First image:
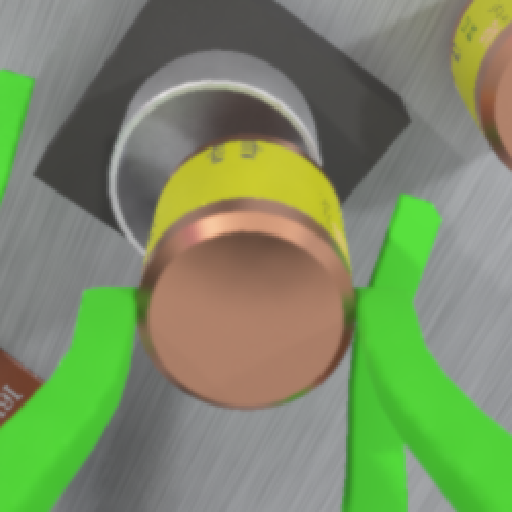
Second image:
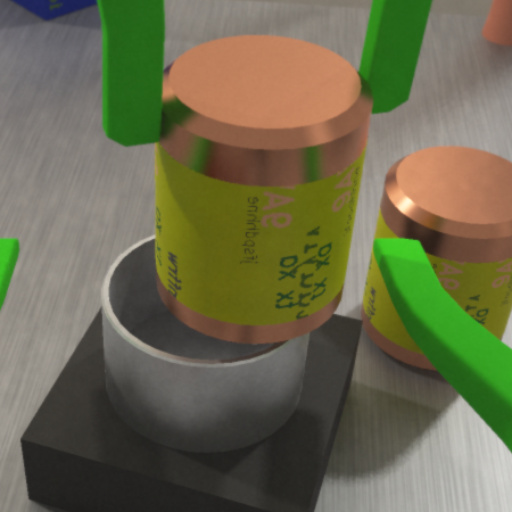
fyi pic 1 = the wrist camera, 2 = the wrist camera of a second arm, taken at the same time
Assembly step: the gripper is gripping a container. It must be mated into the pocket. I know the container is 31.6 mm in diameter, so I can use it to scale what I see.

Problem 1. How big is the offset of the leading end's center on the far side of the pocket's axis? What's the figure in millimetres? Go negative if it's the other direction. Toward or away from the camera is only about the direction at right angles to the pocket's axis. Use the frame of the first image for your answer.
4.4
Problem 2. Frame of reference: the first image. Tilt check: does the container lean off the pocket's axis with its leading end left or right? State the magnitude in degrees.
0.3° right
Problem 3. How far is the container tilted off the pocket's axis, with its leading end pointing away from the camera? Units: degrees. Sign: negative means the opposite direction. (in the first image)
0.0
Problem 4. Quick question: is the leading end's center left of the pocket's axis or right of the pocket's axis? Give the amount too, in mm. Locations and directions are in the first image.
5.9 mm right
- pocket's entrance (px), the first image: x=215, y=187
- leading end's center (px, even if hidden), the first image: x=248, y=219
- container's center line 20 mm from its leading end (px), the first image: x=247, y=265
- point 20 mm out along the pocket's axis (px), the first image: x=211, y=230
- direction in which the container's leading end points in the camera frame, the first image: [0.03, -0.45, 0.89]
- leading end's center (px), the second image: x=248, y=287
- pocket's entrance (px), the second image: x=207, y=289
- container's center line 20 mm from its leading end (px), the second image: x=255, y=191
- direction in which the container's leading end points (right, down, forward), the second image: [-0.01, 0.77, 0.64]
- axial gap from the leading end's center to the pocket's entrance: 3.0 mm
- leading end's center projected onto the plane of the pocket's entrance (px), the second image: x=247, y=300
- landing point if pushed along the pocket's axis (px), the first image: x=248, y=213
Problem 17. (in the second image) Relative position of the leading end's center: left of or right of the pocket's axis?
right
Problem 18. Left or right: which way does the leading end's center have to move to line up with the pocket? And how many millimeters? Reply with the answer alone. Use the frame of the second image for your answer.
7.1 mm left
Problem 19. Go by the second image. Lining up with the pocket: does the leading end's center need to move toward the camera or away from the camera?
away
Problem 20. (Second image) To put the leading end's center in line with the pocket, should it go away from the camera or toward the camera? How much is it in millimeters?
2.2 mm away
